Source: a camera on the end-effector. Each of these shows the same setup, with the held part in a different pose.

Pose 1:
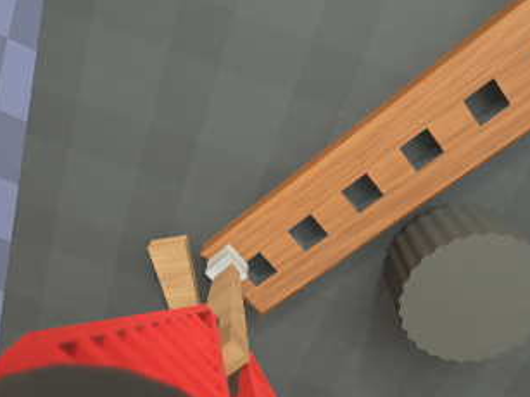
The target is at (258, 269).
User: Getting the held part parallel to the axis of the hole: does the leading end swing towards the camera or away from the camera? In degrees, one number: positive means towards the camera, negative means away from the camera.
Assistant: 7
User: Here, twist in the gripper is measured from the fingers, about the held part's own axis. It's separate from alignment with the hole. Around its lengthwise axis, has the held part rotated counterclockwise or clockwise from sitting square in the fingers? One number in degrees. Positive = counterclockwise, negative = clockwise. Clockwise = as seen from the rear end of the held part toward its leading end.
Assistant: 0
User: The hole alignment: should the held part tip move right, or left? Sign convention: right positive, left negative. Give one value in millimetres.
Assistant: 10.6
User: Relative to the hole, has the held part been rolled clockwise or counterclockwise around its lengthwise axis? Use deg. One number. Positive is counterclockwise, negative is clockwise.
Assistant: 0
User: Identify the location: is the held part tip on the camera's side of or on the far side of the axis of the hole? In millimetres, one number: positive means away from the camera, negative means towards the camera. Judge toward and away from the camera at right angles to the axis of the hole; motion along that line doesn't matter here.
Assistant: -2.5
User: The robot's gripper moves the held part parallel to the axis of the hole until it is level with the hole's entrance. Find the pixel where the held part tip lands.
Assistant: (228, 259)

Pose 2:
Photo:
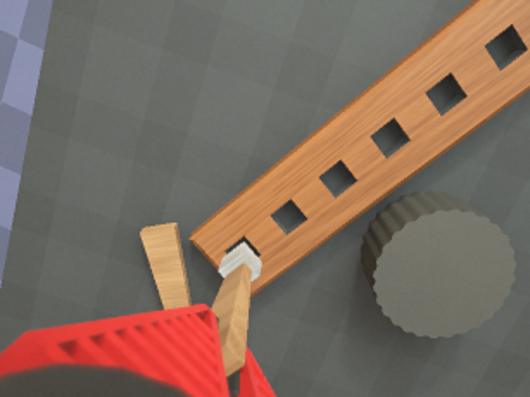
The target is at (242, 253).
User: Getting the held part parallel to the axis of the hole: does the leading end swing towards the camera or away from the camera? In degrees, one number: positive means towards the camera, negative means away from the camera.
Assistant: -1
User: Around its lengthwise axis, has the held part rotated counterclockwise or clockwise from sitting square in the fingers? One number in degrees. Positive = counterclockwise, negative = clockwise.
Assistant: 0
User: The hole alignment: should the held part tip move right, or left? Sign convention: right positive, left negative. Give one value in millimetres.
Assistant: -0.2
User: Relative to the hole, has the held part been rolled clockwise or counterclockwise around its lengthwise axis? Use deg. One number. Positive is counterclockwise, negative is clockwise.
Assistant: 0
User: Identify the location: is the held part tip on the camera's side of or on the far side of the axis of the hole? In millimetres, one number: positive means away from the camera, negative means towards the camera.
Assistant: -3.5
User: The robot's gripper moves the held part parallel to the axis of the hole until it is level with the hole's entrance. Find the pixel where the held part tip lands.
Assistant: (244, 244)

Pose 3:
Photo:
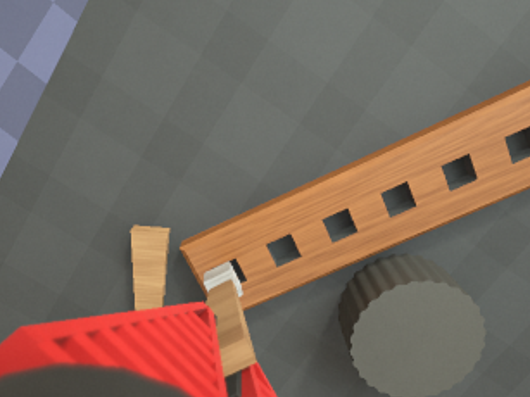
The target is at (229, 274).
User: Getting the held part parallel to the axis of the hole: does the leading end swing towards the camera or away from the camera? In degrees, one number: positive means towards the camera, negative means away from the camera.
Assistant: 7
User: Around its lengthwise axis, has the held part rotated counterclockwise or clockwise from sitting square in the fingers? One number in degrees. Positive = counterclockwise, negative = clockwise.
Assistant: -15
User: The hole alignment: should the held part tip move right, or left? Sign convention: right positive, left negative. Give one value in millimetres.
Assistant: 2.2
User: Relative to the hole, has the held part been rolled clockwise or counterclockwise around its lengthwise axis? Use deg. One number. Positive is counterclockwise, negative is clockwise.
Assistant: 0
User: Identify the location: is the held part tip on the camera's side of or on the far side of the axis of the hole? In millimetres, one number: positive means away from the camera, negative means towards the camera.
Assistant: -2.7
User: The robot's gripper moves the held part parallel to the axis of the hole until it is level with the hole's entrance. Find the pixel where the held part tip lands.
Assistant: (224, 267)

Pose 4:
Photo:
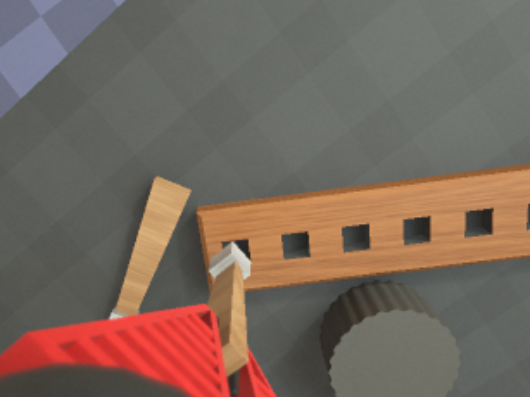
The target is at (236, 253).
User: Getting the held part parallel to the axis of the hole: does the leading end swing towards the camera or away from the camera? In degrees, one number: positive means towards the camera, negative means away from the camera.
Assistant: -1
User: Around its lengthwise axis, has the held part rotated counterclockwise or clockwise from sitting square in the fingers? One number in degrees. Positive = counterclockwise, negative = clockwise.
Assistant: 0
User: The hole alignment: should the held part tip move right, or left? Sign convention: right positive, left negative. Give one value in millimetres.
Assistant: 1.7
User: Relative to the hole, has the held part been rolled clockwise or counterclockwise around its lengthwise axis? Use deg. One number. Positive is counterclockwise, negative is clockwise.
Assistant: 33
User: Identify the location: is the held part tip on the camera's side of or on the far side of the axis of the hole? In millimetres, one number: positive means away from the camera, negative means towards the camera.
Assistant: -1.9
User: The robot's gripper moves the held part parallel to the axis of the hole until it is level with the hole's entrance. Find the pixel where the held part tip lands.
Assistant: (232, 247)

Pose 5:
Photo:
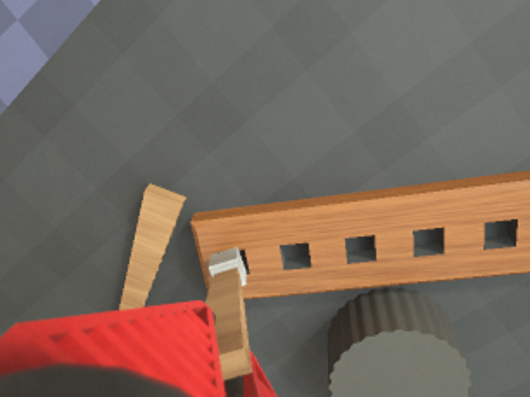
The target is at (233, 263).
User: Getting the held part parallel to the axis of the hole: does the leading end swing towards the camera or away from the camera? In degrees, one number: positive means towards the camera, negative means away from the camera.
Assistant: 9
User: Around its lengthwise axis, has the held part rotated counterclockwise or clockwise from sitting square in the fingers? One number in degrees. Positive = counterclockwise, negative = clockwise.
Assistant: -22
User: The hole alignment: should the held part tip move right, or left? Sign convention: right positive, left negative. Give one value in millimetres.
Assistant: 1.7
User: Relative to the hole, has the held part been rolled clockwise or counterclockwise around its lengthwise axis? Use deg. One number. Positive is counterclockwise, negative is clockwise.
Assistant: 8
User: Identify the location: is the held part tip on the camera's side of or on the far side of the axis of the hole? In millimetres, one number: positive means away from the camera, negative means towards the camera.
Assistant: -1.5
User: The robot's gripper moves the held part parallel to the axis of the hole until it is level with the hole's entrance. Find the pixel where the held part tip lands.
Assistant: (229, 258)
